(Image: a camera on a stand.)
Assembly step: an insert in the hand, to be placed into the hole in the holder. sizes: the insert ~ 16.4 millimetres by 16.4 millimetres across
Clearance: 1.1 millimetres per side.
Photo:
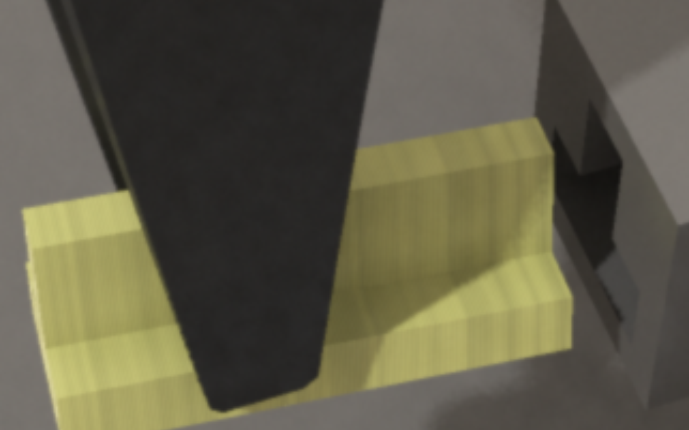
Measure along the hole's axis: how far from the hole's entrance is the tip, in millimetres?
4.8 mm
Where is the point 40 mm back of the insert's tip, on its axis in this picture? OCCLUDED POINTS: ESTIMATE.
(62, 301)
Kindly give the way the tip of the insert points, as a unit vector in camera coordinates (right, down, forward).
[0.96, -0.17, 0.23]
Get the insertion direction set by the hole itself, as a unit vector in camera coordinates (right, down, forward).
[0.93, -0.25, 0.28]
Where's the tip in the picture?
(543, 211)
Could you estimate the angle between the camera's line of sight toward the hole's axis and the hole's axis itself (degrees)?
73 deg
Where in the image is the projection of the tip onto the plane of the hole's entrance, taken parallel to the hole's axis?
(596, 195)
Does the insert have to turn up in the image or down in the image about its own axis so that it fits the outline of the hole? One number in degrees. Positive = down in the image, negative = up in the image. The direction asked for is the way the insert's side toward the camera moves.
13
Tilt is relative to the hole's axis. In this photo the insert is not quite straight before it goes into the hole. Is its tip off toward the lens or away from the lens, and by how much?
Toward the lens, 2°
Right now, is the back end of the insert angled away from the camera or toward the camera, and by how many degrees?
Away from the camera, 2 degrees
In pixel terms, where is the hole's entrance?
(597, 197)
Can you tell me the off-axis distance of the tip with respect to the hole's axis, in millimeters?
0.2 mm
